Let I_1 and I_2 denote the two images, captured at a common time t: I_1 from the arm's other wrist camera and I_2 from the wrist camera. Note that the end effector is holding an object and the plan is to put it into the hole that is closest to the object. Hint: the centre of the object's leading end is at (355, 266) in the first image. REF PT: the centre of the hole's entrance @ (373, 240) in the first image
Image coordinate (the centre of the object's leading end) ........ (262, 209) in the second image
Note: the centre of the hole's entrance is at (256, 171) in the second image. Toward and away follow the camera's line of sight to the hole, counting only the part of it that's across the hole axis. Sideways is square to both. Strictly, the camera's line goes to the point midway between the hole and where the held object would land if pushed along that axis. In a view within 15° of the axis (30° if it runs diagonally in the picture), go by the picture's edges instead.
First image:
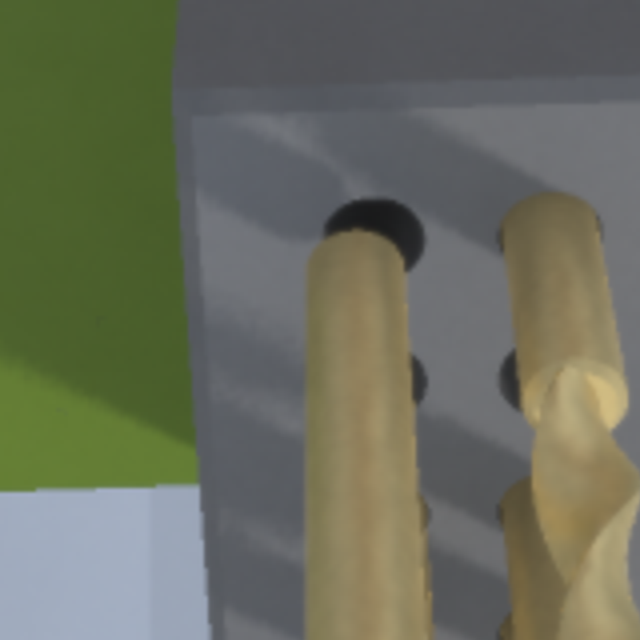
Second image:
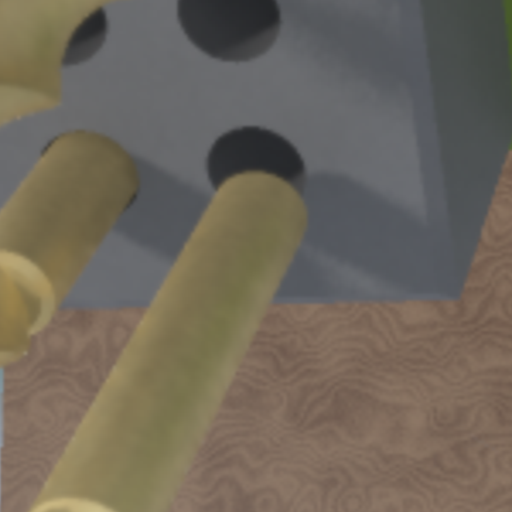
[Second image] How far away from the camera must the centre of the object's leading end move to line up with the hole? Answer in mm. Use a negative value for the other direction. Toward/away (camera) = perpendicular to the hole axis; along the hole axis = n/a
-0.1
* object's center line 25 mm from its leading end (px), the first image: (364, 581)
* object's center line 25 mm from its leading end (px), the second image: (138, 440)
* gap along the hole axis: 3.6 mm
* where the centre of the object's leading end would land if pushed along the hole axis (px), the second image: (276, 183)
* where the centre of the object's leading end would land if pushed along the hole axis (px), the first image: (353, 229)
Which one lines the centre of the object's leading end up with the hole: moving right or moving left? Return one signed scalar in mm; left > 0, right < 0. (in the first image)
-1.0
